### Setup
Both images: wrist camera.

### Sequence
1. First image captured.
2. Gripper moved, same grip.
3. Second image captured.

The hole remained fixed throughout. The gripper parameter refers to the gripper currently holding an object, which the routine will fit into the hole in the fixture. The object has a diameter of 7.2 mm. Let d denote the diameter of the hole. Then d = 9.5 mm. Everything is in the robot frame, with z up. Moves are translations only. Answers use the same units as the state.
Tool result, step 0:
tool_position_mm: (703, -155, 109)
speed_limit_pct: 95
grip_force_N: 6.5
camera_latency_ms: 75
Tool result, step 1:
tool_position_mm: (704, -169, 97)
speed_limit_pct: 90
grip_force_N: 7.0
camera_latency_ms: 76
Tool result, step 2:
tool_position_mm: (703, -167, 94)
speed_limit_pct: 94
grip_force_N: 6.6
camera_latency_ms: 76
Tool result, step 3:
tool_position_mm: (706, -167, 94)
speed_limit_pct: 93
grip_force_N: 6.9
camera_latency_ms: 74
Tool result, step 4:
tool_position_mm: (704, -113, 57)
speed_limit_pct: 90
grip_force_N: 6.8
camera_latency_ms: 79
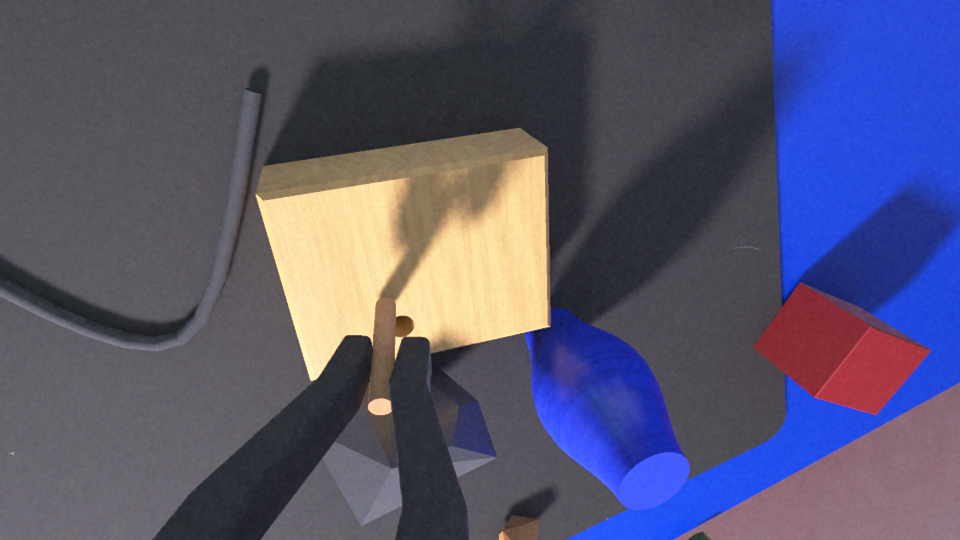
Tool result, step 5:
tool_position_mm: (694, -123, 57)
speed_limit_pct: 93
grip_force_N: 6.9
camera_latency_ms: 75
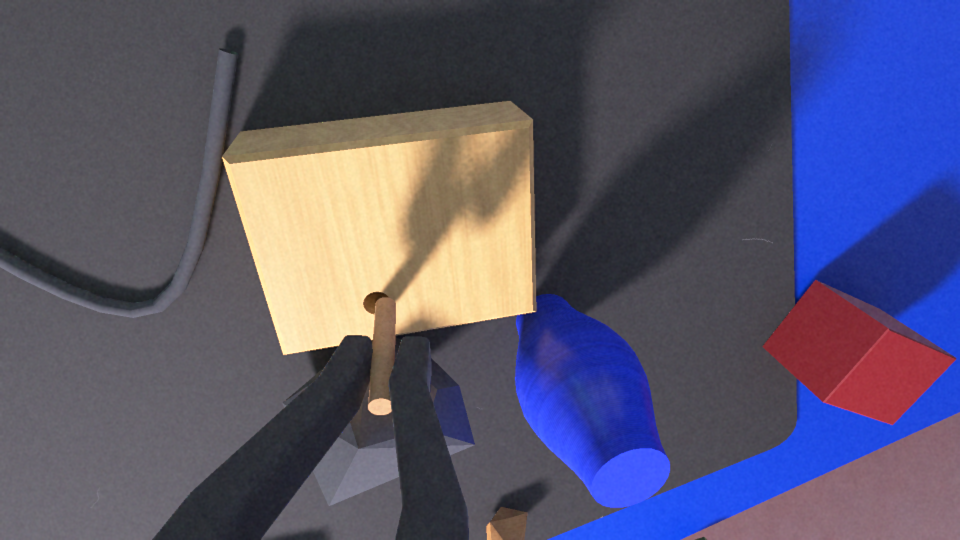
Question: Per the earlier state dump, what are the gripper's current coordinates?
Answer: (694, -123, 57)
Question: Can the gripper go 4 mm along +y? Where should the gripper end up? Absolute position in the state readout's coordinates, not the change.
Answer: (694, -119, 57)
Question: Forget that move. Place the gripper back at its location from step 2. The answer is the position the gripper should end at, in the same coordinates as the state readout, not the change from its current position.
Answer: (703, -167, 94)
